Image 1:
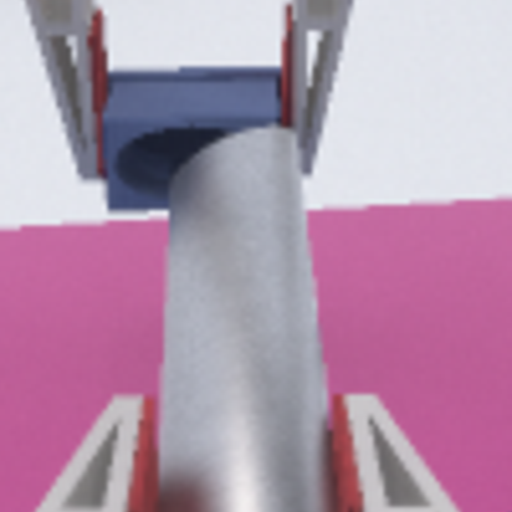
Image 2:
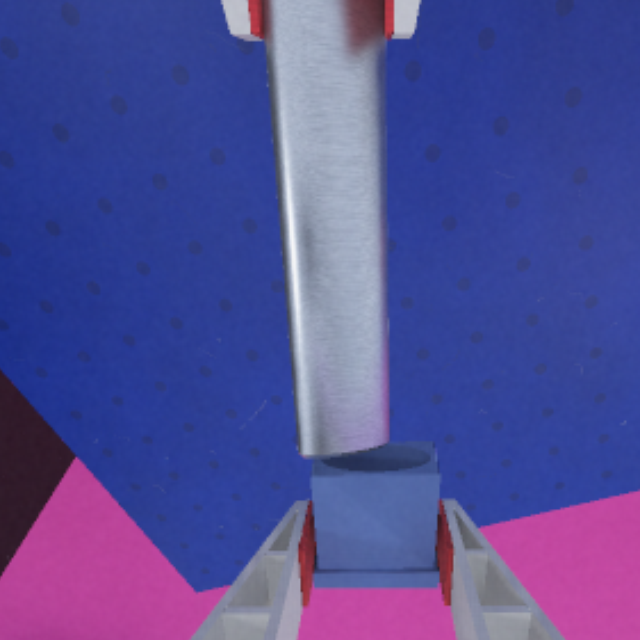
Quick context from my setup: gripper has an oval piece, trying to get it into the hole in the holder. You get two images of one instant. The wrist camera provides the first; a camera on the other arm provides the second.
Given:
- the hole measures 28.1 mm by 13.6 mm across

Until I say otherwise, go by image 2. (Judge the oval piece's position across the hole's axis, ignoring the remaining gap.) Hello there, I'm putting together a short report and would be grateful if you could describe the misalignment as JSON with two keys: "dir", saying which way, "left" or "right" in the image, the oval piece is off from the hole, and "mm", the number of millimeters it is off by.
{"dir": "left", "mm": 7.5}
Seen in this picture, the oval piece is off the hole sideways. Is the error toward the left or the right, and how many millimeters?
Toward the left, 7.5 mm
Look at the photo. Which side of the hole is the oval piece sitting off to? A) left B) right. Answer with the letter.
A
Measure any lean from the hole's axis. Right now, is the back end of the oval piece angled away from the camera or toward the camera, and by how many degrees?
Away from the camera, 12.3 degrees
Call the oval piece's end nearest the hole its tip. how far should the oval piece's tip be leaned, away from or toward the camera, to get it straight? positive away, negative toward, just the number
+12.3°
